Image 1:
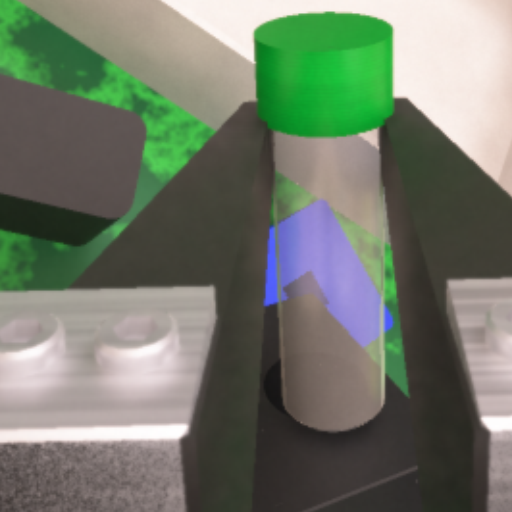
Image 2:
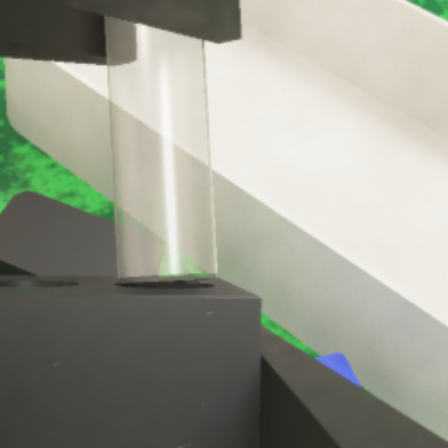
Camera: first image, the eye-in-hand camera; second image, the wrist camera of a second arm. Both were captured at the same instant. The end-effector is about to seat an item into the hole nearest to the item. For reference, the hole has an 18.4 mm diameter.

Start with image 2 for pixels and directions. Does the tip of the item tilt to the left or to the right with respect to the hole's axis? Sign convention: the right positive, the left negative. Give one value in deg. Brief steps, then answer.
Tip at [167, 281]
30 mm back along its center line: [158, 112]
If it were straight, that would be at [169, 109]
The difference has a component of 11.0 px to the left
At about 5.75 px/mm, that's 11.0 / 5.75 = 1.9 mm
Its rear end leans asin(1.9 / 30) = 4° that way, so its tip points to the right
Answer: 4

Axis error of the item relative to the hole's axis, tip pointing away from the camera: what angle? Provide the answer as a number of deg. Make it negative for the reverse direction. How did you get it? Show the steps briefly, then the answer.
Tip at [167, 281]
30 mm back along its center line: [158, 112]
If it were straight, that would be at [169, 109]
The difference has a component of 1.9 px further from the camera
At about 0.8 px/mm, that's 1.9 / 0.8 = 2.4 mm
Its rear end leans asin(2.4 / 30) = 5° that way, so its tip points nearer to the camera
Answer: -5

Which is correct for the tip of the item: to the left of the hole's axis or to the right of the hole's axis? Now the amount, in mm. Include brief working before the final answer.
Tip at [167, 281], hole at [164, 284]
Gap along the axis ≈ 1.0 mm
Pushed straight in, it lands at [167, 287]
Its miss has a component of 3.6 px to the right
Scale that way ≈ 5.65 px/mm
Offset = 3.6 / 5.65 = 0.6 mm
Answer: right, 0.6 mm

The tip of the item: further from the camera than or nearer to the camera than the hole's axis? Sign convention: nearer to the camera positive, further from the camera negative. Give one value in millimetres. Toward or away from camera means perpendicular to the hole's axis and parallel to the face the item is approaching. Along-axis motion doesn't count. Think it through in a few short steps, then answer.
Image 2: tip at [167, 281], hole at [164, 284]
Image 1: tip at [333, 400], hole at [316, 385]
Let g be the gap along the axis, d the offset away from image 2's camera, and s the offset to the right in image 2
s ≈ 0.6 mm
In image 2 it looks 0.6 mm out along the axis: 1.0 g + 0.07 d = 0.6
In image 1 it looks -2.1 mm out along the axis: 0.77 g + 0.56 d + 0.3 s = -2.1
Solving: g = 1.0 mm, d = -5.4 mm
Answer: 5.4

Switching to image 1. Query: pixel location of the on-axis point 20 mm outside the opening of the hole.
[323, 288]

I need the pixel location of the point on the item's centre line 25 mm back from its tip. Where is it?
[330, 270]

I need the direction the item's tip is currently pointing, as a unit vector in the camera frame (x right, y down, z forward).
[0.03, 0.95, 0.31]

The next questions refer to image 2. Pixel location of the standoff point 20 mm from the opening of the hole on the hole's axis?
[165, 174]

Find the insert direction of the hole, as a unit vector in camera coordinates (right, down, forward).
[-0.01, 1.00, 0.04]

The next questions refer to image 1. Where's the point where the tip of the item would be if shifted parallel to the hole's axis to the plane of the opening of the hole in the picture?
[333, 404]

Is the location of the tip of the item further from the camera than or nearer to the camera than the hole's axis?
nearer

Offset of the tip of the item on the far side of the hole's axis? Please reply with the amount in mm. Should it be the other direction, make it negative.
-4.5
